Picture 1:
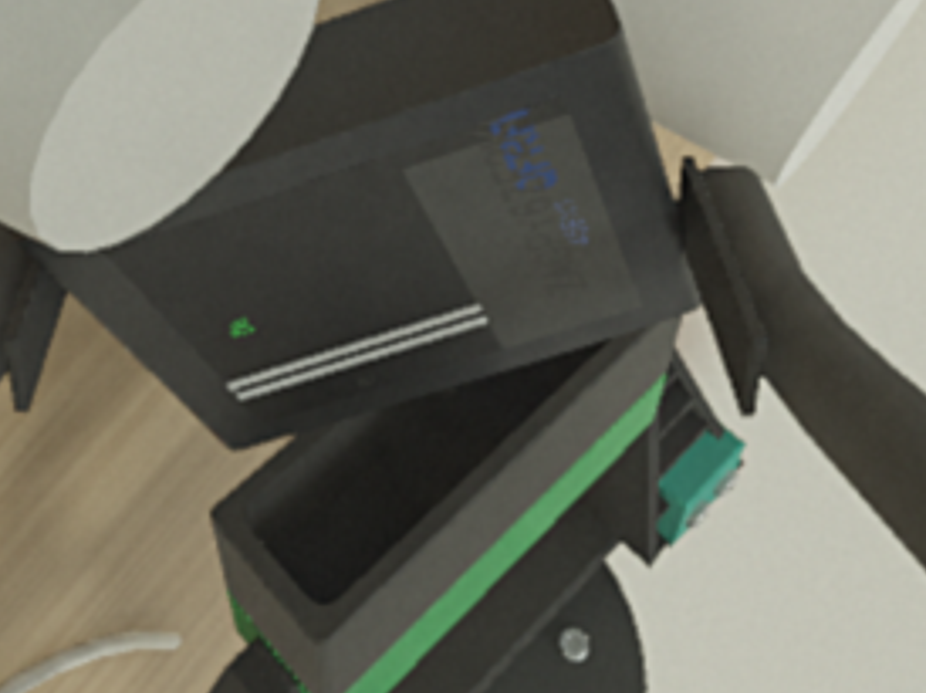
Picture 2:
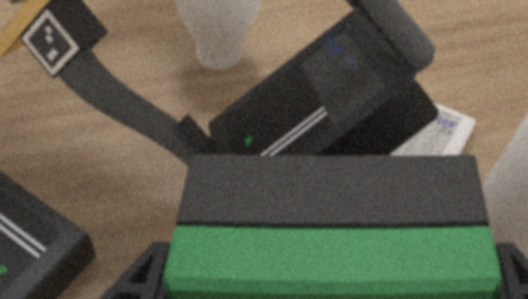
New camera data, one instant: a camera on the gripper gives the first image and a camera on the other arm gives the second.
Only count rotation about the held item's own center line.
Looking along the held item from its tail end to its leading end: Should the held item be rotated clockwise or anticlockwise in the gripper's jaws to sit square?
Clockwise
